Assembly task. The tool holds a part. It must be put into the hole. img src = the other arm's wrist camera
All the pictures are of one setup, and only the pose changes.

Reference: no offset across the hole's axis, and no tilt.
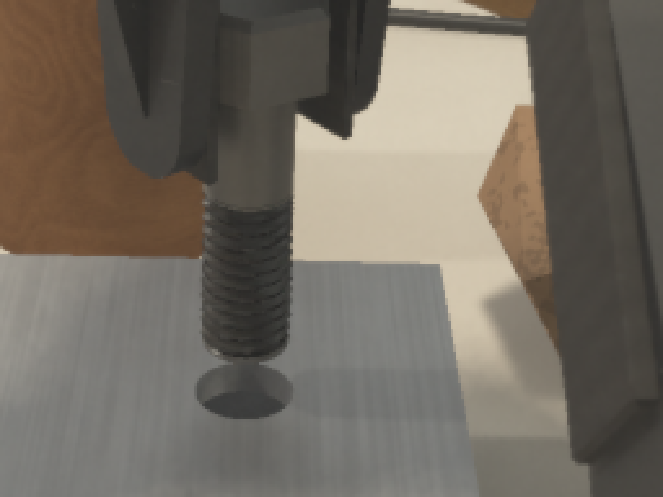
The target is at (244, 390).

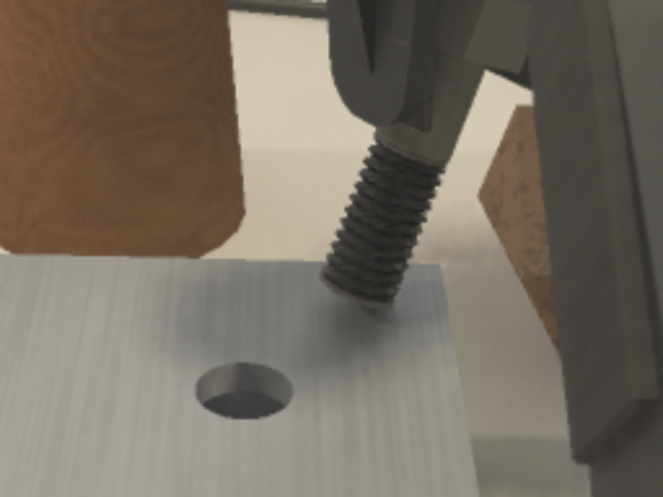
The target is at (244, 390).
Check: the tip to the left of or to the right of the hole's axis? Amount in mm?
right, 15.1 mm

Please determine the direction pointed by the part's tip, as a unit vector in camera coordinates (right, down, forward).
[-0.35, 0.93, 0.14]

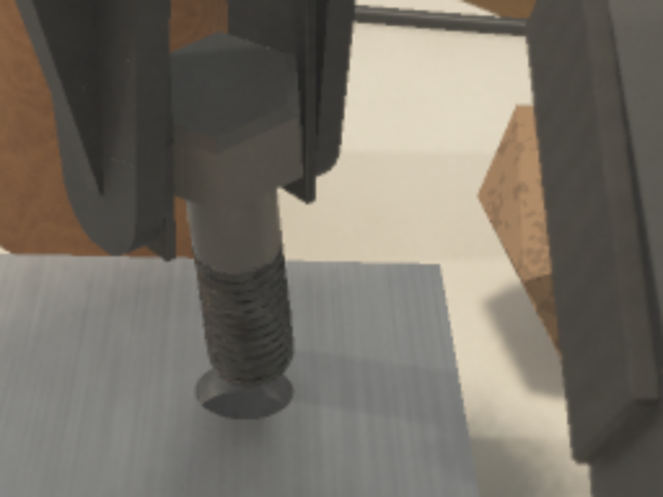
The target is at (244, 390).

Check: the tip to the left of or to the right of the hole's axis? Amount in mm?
right, 0.9 mm

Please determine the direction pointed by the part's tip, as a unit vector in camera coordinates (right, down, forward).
[0.08, 0.78, 0.63]

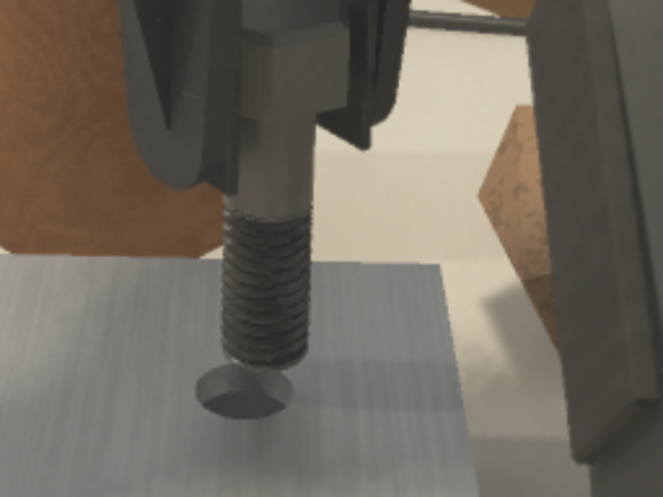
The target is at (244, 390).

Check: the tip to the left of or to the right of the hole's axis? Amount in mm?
right, 2.6 mm

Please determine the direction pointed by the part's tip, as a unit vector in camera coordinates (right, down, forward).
[-0.02, 0.93, 0.36]

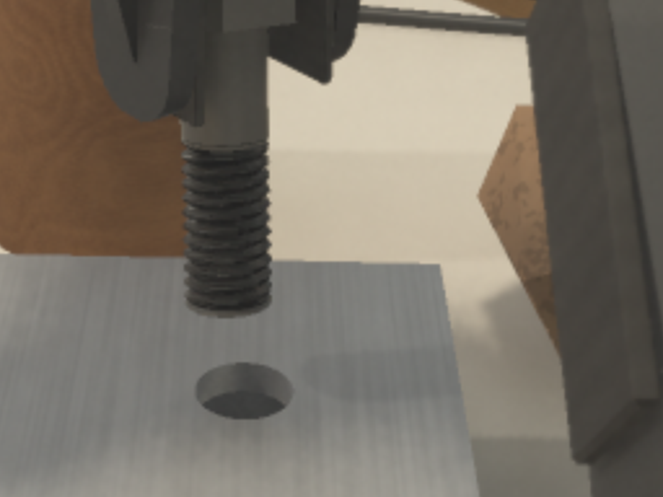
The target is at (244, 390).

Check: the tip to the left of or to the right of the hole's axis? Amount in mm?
left, 2.3 mm

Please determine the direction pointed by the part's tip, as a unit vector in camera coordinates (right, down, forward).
[0.02, 0.99, 0.15]

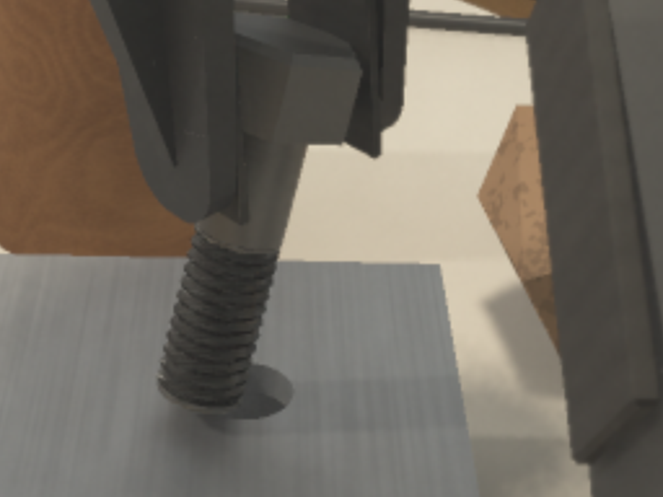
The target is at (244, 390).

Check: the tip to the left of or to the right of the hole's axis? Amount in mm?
left, 6.1 mm

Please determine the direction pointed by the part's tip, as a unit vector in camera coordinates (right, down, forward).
[-0.24, 0.95, 0.20]
